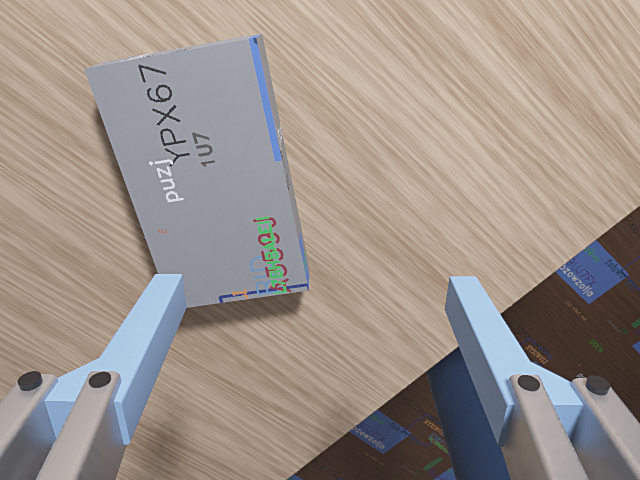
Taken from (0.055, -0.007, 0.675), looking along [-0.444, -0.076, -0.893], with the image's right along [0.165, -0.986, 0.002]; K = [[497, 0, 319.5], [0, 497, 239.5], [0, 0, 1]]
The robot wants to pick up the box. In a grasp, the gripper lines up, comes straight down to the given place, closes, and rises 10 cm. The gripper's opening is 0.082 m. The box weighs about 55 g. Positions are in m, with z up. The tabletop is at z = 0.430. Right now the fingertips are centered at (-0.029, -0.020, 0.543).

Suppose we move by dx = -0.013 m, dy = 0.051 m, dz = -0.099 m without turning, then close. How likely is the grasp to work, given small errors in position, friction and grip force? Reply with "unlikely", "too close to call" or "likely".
too close to call

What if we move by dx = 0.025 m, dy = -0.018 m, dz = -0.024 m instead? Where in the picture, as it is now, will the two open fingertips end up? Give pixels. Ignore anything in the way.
(260, 198) and (503, 200)

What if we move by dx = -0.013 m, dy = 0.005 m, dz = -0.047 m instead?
(198, 253) and (399, 254)

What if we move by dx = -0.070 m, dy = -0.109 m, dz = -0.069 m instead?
(423, 361) and (582, 362)
